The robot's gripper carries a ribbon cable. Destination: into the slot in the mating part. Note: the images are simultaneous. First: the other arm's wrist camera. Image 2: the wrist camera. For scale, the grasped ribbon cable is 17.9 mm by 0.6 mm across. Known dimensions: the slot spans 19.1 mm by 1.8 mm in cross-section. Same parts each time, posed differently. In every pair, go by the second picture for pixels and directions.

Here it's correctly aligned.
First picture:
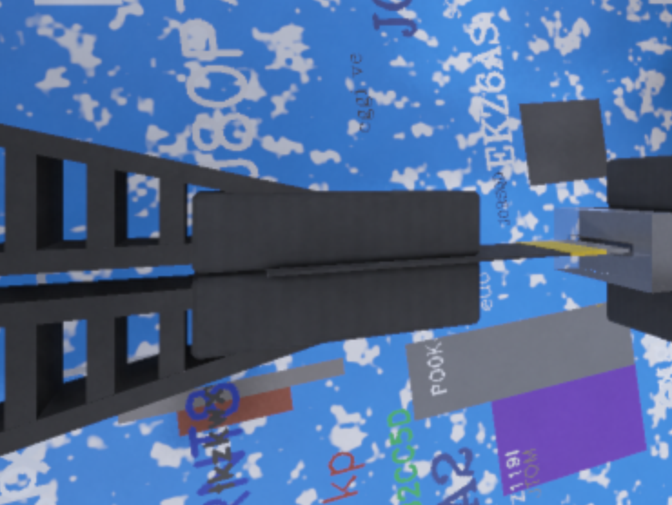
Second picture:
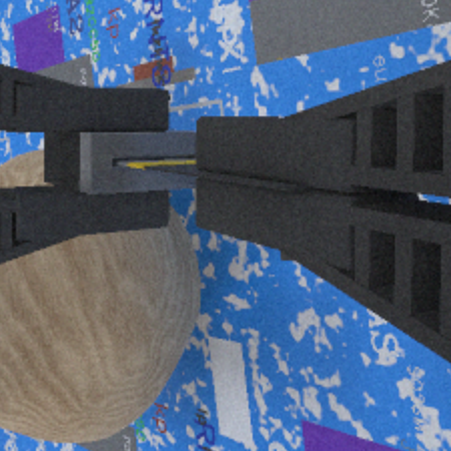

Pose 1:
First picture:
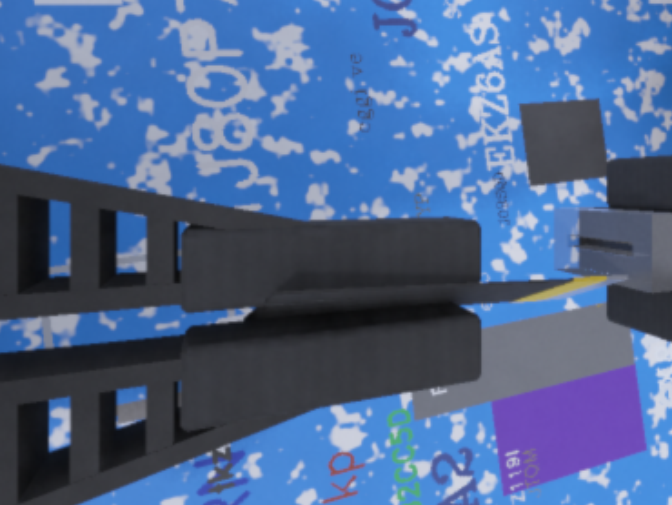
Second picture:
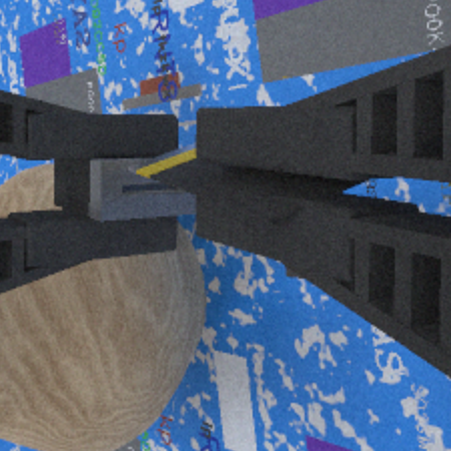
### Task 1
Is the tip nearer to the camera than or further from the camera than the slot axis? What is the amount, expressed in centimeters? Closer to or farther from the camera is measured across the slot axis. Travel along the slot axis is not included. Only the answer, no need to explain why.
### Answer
0.1 cm nearer

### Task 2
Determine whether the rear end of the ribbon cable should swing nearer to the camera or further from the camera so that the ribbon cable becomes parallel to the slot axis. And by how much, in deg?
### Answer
5.2 deg further

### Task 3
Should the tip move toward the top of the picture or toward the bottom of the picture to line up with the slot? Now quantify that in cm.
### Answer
0.7 cm down

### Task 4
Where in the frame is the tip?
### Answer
x=169, y=153
